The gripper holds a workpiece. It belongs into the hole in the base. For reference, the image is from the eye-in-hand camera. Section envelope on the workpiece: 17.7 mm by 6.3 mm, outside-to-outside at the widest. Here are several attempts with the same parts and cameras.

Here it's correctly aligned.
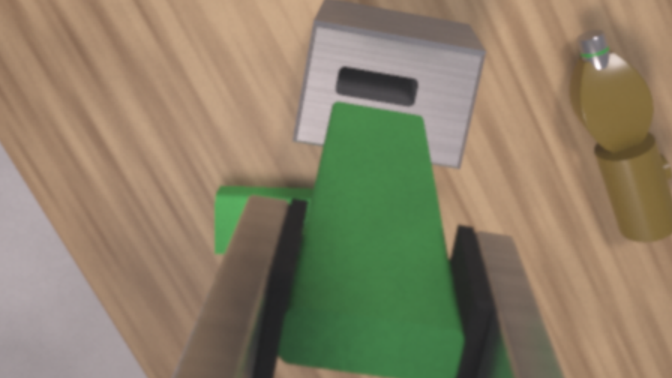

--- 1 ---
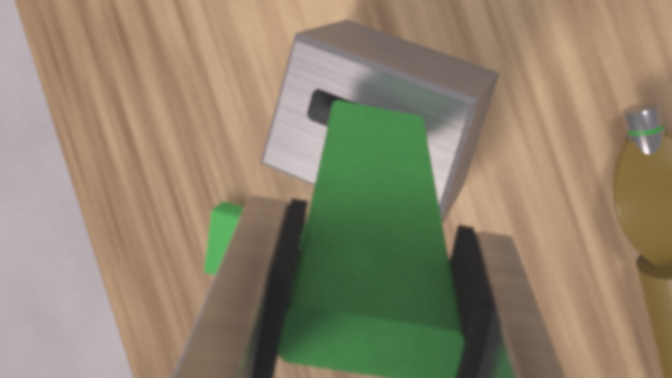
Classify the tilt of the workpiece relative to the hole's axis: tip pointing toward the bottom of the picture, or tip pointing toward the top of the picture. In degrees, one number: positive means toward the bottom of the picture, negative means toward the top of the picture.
-6
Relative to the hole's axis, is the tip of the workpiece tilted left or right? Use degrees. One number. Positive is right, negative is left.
-18
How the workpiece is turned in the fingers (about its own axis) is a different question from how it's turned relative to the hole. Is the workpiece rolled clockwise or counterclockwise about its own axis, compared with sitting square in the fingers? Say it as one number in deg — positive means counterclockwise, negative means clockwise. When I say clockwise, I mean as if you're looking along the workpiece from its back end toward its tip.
-1
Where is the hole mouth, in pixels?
(350, 118)
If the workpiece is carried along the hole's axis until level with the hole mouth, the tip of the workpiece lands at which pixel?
(381, 119)

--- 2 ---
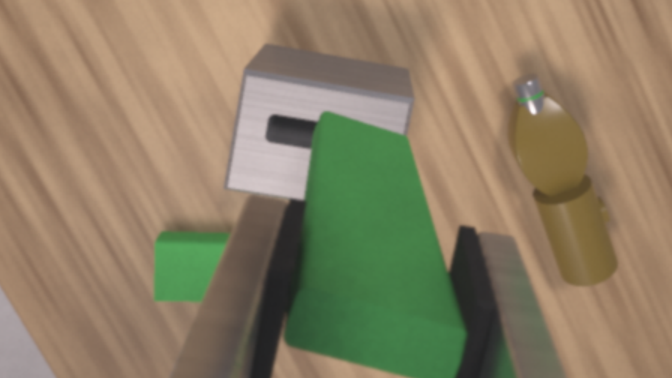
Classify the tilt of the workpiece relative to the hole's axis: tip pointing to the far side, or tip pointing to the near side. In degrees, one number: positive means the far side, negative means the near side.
2
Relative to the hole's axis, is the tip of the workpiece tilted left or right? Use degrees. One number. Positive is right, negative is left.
-2
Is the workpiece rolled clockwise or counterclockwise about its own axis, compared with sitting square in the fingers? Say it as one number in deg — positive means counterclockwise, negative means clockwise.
-9
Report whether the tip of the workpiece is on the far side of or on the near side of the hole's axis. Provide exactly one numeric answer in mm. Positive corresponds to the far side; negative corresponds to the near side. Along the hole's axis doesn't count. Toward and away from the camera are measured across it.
-9.9
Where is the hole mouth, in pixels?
(306, 134)
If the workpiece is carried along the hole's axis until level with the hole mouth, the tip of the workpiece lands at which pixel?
(363, 101)

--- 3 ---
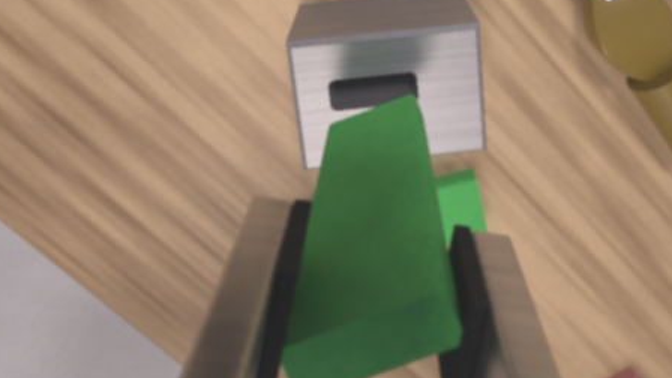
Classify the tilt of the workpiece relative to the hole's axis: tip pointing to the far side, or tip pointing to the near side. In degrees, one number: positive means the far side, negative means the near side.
5
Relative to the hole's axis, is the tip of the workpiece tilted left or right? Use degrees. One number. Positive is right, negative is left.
1
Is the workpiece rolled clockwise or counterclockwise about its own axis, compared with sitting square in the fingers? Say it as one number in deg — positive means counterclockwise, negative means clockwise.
31
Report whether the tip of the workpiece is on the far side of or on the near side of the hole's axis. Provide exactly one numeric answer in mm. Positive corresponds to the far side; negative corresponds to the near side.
2.1
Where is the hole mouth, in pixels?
(373, 91)
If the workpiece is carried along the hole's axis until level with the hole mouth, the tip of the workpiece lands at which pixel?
(375, 101)

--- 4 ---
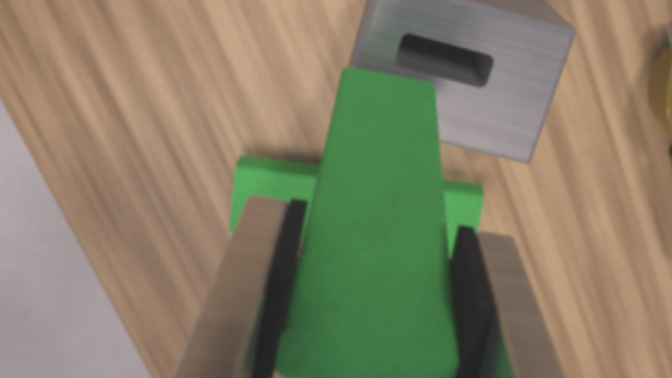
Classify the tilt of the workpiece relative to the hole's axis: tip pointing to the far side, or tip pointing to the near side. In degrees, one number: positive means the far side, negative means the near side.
-6
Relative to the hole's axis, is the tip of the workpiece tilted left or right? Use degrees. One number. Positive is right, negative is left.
2
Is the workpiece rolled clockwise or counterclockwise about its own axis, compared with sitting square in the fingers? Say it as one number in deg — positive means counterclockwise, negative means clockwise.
0
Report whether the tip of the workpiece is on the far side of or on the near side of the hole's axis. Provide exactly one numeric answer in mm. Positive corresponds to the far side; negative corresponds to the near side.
3.6
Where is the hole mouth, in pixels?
(444, 60)
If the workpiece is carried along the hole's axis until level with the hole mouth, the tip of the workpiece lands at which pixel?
(386, 85)

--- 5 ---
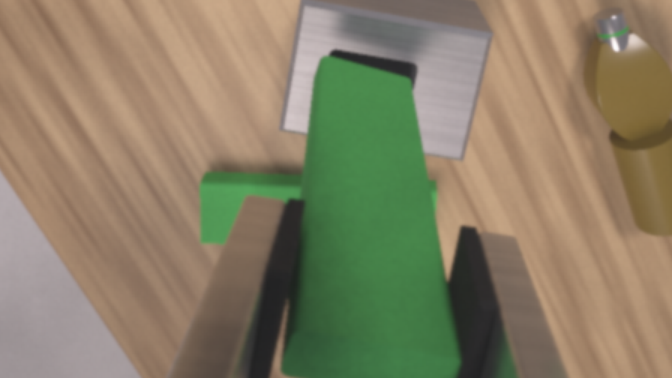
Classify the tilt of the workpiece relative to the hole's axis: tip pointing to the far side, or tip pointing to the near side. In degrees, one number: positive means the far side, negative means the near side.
-7
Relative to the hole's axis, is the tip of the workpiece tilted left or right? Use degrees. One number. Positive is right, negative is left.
-4
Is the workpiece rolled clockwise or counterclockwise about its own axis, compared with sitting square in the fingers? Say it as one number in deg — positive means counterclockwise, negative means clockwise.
-8
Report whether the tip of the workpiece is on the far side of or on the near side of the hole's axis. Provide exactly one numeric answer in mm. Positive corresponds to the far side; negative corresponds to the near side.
-1.7
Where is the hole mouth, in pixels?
(371, 71)
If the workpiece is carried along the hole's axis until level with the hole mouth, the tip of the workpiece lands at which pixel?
(364, 63)
